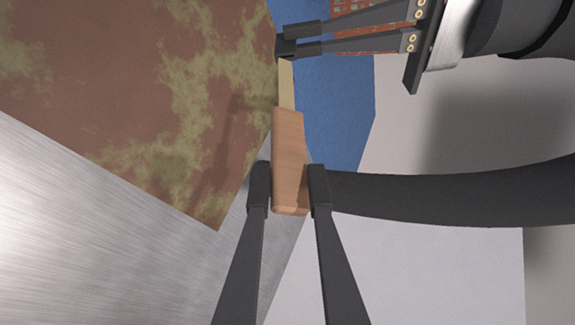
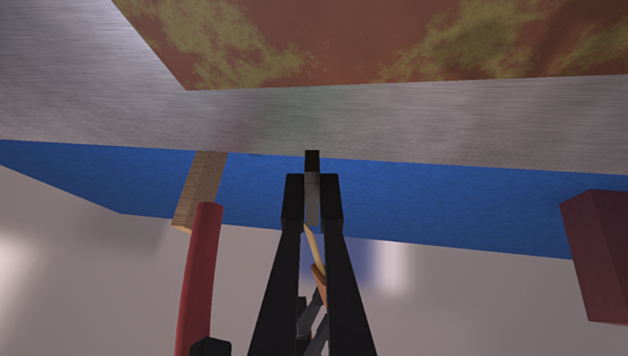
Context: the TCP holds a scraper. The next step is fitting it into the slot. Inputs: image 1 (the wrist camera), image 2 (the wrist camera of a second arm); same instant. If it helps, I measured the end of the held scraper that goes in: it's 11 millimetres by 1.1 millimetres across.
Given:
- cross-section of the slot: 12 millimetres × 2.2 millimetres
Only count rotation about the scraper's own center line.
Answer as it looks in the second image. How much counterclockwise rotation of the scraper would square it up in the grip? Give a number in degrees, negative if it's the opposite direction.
-24
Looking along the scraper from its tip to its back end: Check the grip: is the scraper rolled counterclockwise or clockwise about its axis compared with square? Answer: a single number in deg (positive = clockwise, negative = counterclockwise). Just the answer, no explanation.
-24
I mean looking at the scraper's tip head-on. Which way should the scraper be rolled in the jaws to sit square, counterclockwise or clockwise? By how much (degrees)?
clockwise, 24°
